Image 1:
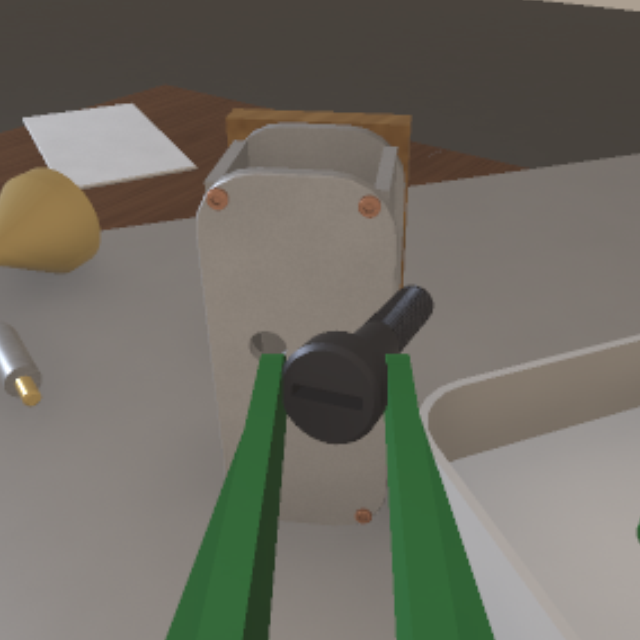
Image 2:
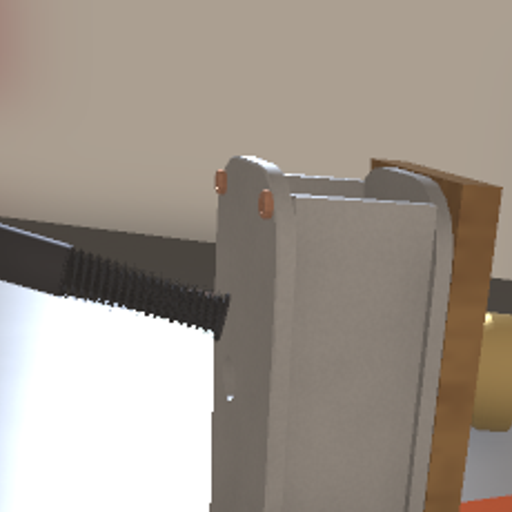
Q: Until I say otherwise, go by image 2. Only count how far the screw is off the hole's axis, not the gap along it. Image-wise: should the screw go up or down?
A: Down

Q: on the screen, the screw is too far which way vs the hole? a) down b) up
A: b

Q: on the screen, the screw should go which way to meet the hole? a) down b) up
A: a

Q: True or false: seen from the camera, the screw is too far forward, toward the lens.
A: True

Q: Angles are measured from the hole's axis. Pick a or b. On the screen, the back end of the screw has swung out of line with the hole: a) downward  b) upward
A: b

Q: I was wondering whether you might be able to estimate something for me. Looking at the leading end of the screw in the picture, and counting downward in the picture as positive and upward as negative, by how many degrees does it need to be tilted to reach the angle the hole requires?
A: -16°

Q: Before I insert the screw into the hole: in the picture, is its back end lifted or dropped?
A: Lifted

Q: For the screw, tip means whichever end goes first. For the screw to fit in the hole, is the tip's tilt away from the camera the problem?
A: No

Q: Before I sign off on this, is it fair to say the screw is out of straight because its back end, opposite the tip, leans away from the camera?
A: Yes
